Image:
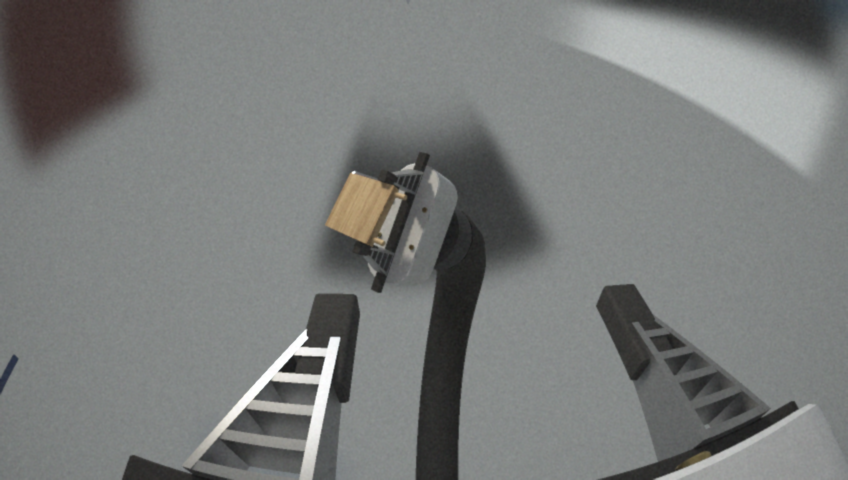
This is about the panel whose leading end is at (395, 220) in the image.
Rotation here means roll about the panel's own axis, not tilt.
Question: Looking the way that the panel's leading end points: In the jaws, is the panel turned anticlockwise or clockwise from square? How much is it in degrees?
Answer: anticlockwise, 9 degrees
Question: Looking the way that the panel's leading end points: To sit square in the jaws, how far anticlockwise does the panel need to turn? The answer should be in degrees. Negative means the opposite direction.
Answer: -9
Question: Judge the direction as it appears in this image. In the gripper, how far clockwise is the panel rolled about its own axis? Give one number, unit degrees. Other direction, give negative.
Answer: 9
